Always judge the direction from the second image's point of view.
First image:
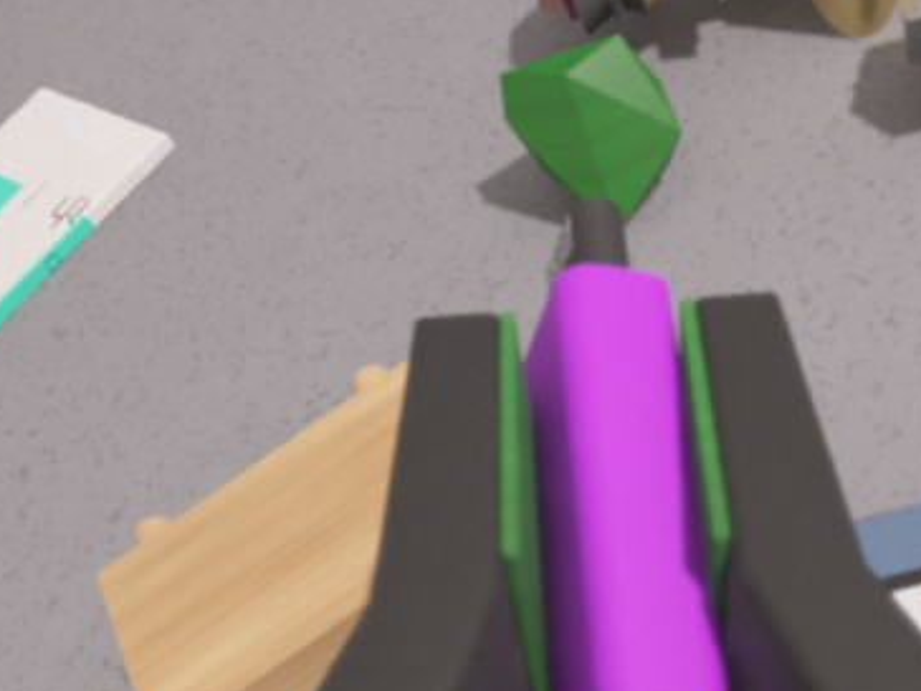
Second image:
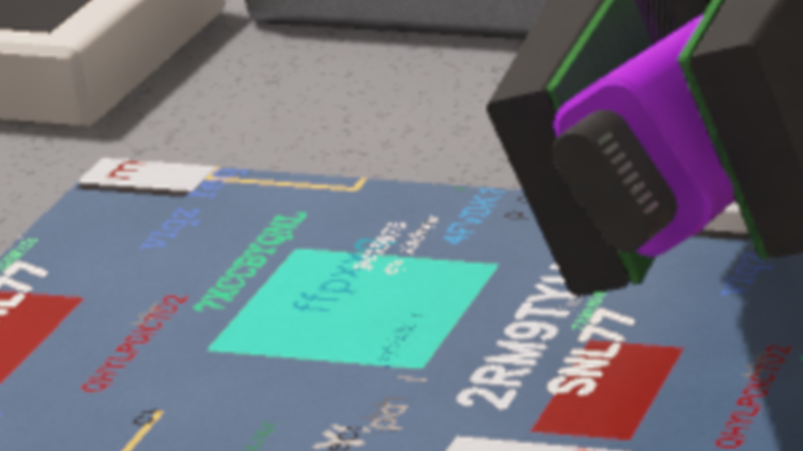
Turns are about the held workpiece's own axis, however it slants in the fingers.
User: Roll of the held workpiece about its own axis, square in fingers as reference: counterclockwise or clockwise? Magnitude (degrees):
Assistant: 19 degrees counterclockwise

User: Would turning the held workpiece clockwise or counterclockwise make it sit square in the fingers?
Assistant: clockwise
